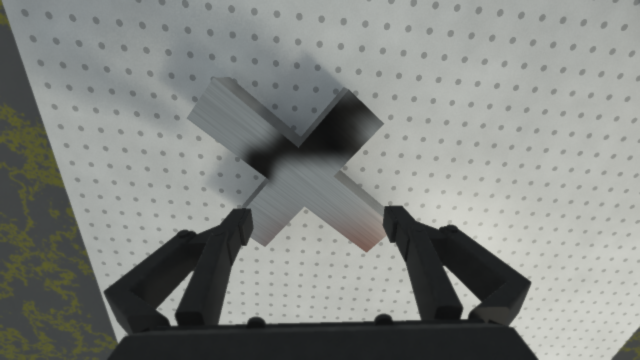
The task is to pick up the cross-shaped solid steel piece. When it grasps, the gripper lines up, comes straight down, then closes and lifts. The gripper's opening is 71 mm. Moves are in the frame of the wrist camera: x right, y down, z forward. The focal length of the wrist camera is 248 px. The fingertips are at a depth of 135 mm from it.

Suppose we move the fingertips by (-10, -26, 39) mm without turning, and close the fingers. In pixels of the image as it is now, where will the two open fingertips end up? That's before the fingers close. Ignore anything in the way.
(253, 172) and (354, 170)

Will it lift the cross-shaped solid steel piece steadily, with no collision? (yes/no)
yes

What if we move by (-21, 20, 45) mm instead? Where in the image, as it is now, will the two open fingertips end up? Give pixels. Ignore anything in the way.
(241, 236) and (338, 234)

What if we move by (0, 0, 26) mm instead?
(263, 212) and (373, 209)

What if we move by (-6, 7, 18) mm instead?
(250, 225) and (365, 222)

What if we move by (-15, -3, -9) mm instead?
(218, 215) and (359, 212)

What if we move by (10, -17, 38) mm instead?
(282, 185) and (384, 183)

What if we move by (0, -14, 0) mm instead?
(252, 192) and (383, 190)

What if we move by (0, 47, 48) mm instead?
(270, 272) and (366, 270)

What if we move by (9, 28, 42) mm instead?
(280, 249) and (380, 246)
